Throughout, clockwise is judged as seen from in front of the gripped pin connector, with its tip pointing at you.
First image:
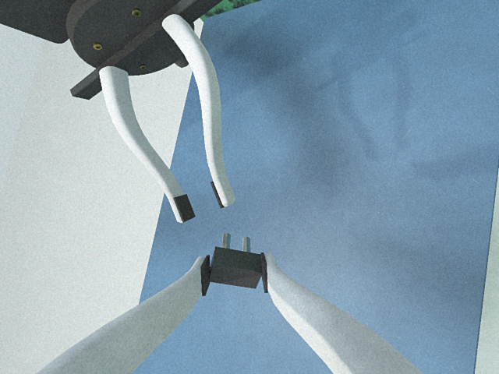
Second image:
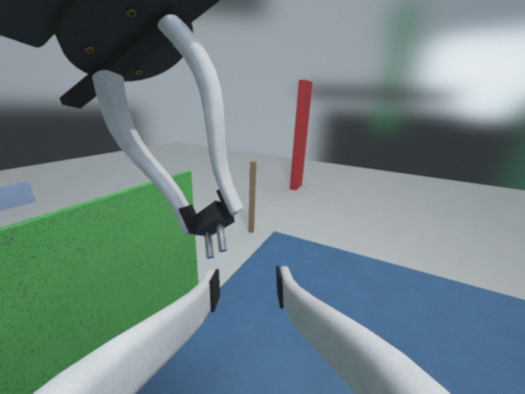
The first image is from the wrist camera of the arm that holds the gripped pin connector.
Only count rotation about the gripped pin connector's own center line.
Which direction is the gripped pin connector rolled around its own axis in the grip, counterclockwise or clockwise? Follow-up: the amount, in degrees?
16 degrees counterclockwise
